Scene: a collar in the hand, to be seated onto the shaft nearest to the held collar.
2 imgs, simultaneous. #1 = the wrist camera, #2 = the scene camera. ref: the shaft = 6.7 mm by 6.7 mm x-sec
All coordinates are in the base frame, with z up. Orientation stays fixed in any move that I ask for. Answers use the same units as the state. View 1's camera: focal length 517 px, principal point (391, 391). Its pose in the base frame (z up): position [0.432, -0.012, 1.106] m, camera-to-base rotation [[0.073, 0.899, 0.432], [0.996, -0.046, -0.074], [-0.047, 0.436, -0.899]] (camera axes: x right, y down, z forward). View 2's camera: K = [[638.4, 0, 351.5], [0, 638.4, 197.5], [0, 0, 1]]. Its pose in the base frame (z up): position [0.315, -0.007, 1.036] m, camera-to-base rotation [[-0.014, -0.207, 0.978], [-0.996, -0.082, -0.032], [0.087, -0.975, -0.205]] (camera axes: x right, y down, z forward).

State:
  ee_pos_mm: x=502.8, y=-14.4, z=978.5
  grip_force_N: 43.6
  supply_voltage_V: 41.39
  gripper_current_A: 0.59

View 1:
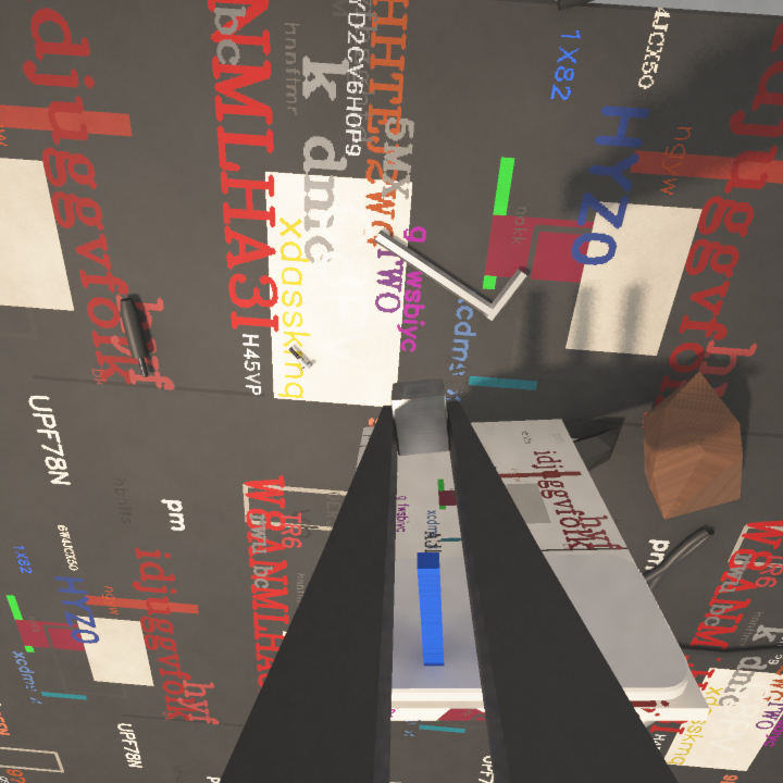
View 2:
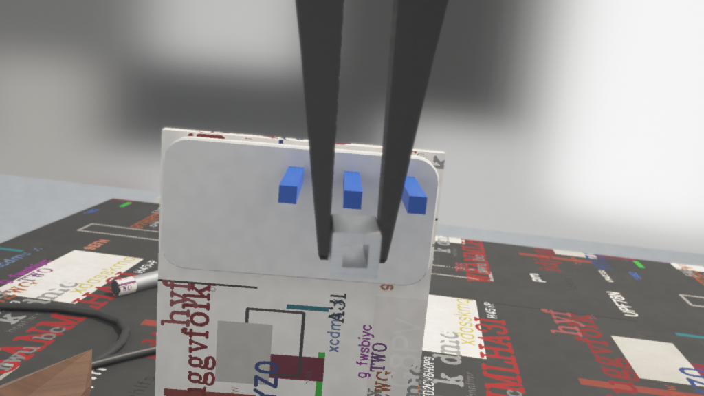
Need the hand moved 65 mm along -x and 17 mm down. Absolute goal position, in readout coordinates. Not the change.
x=437.8, y=-14.4, z=961.5
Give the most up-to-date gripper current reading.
0.59 A
